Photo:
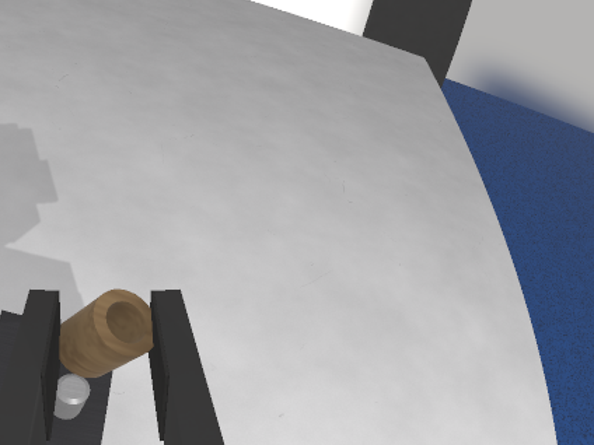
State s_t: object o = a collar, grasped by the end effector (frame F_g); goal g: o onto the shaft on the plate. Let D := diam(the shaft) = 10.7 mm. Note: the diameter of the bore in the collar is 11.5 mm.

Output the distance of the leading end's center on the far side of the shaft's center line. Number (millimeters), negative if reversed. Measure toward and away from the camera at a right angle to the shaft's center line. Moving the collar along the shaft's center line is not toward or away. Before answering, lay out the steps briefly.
Leading end at x=84, y=347, shaft at x=73, y=387
Gap along the axis ≈ 27.6 mm
Pushed straight on, it lands at x=73, y=377
Its miss has a component of 10.2 px away from the camera
Scale that way ≈ 2.85 px/mm
Offset = 10.2 / 2.85 = 3.6 mm
Final answer: 3.6
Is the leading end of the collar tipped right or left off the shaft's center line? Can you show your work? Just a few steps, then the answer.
Leading end at x=84, y=347
20 mm back along its center line: x=126, y=322
If it were straight, that would be at x=96, y=317
The difference has a component of 30.1 px right
At about 4.23 px/mm, that's 30.1 / 4.23 = 7.1 mm
Its rear end leans asin(7.1 / 20) = 21° that way, so its leading end points left
Final answer: left
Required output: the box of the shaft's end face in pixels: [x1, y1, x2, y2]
[60, 376, 85, 398]
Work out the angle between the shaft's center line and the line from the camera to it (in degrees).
18 degrees
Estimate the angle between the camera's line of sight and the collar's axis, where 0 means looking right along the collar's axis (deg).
35 degrees
